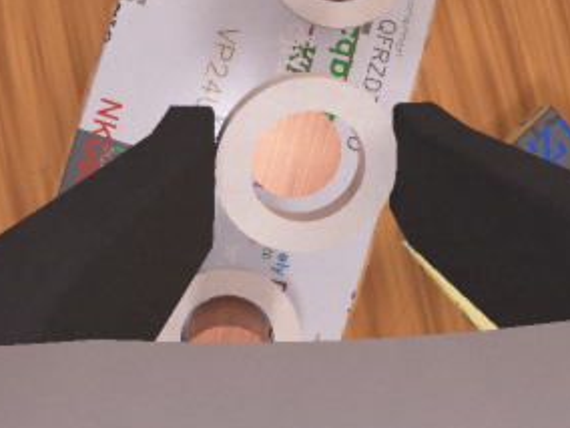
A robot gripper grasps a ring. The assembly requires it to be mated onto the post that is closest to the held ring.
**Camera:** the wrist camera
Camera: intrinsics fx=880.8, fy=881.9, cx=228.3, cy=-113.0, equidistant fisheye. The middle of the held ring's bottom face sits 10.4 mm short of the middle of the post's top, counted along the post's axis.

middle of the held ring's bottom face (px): [302, 159]
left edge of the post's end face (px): [246, 151]
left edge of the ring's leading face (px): [212, 162]
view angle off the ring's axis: 21°
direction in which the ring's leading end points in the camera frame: [-0.11, 0.00, 0.99]
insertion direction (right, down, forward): [0.00, 0.28, 0.96]
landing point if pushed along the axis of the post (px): [298, 157]
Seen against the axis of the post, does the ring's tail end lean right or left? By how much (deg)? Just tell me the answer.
right, 7°
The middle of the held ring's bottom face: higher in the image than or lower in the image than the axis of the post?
lower
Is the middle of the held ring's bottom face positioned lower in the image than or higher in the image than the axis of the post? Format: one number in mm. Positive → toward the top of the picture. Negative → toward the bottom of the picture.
-1.3
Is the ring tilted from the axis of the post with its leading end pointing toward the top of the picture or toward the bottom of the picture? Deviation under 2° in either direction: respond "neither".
up
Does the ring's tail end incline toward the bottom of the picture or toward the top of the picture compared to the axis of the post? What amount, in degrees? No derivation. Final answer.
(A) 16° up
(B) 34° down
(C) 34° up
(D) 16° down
D
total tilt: 17°
